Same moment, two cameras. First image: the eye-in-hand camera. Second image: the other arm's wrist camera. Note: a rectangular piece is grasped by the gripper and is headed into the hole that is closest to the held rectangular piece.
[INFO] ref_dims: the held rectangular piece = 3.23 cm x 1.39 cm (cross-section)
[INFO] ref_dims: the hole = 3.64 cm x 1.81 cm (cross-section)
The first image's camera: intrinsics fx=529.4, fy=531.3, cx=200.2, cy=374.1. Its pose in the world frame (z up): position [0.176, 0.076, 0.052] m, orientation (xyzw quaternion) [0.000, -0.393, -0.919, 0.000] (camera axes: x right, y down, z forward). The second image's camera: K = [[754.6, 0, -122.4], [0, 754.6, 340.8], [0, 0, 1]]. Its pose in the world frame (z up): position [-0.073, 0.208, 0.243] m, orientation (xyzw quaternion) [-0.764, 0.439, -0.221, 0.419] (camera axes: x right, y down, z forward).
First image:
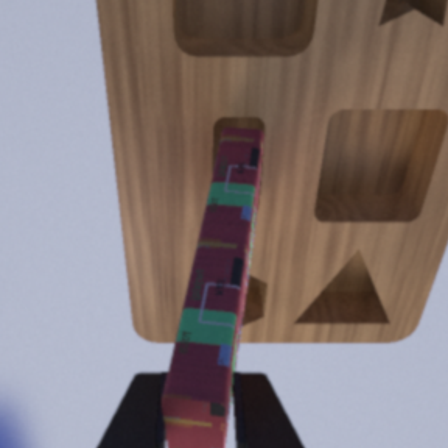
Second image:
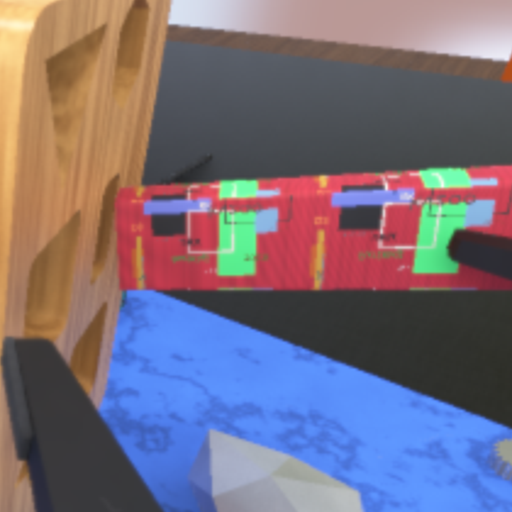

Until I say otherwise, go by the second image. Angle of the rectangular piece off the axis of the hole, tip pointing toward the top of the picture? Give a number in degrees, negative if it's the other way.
-13
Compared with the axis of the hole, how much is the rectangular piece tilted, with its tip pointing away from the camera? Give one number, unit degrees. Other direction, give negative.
-3
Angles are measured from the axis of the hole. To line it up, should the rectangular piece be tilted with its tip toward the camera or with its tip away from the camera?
Tilt it 3° with its tip away from the camera.
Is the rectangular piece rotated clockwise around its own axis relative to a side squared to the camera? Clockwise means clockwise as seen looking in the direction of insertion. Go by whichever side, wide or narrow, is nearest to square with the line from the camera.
No
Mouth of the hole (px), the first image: (237, 170)
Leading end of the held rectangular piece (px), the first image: (241, 172)
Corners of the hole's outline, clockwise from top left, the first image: (213, 116), (266, 116), (258, 216), (211, 216)
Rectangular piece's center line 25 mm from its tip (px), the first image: (233, 217)
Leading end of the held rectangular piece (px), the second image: (120, 239)
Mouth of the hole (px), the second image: (104, 230)
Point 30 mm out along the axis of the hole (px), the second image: (197, 248)
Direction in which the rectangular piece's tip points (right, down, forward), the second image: [-0.90, -0.03, 0.43]
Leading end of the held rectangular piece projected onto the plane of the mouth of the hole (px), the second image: (103, 236)
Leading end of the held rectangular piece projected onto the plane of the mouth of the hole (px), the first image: (240, 165)
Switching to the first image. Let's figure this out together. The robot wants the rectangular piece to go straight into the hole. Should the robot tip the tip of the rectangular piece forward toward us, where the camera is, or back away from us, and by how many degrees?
Back away from us, 9 degrees.
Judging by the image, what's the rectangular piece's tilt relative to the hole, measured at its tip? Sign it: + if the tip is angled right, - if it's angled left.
10°
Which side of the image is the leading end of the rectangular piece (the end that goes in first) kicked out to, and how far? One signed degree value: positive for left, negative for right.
-10°
